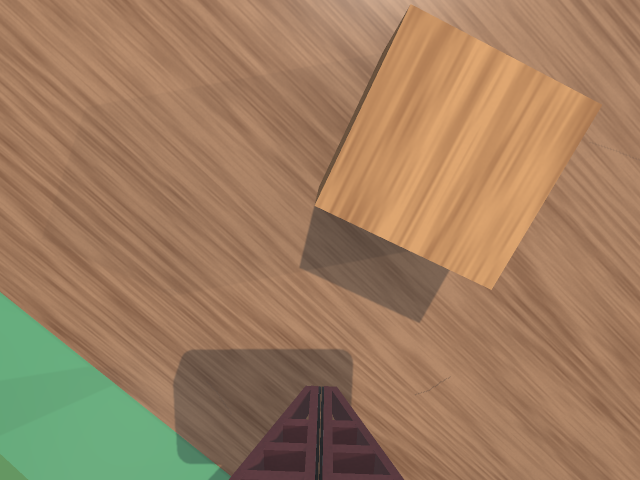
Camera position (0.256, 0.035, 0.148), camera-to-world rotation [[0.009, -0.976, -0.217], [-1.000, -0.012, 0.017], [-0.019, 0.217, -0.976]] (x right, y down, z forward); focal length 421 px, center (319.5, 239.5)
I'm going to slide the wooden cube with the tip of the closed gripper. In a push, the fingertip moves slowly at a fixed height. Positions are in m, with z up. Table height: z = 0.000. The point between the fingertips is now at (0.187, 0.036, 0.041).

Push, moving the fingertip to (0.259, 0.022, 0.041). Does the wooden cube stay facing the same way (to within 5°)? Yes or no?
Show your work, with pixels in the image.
The push goes from (321, 396) to (378, 133).
In the image, it goes mostly up.
The center of mass is at (429, 154). Projected to the push's height, it's at (445, 156).
The push's line passes left of the center of mass.
Pushing up, left of the center of mass, turns it clockwise.
Answer: No

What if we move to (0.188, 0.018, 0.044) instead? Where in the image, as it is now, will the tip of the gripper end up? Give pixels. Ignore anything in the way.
(386, 400)
